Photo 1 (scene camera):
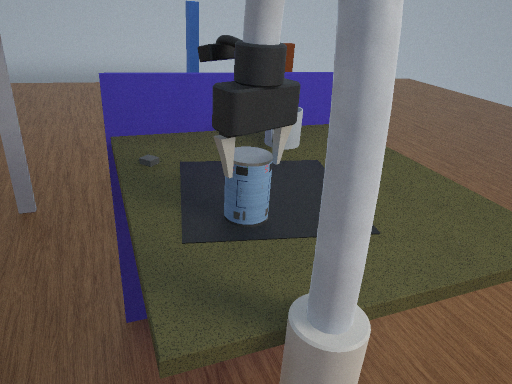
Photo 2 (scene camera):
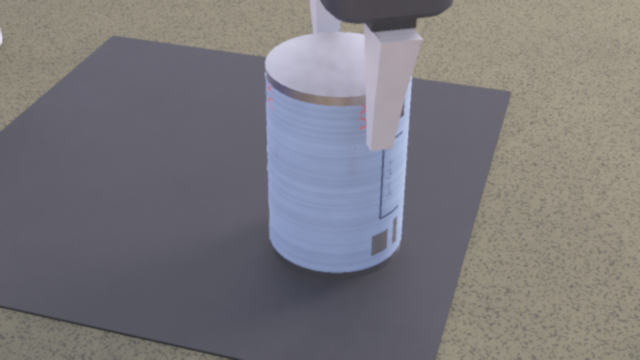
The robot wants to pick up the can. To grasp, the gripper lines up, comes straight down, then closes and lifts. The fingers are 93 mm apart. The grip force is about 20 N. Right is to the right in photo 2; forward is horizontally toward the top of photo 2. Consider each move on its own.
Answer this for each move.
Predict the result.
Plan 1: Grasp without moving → It's held firmly, and lifts cleanly.
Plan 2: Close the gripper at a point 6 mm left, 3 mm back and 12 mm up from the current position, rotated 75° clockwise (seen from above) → It's held firmly, and lifts cleanly.
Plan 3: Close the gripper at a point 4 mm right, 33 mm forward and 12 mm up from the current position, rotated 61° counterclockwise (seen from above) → It slips out as the fingers close.
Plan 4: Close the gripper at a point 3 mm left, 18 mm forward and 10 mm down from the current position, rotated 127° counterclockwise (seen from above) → A finger hits the can on the way in.
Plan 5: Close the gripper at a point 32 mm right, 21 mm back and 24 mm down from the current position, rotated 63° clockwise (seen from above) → It slips out as the fingers close.
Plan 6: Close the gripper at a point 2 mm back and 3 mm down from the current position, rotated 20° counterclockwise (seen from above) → It's held firmly, and lifts cleanly.
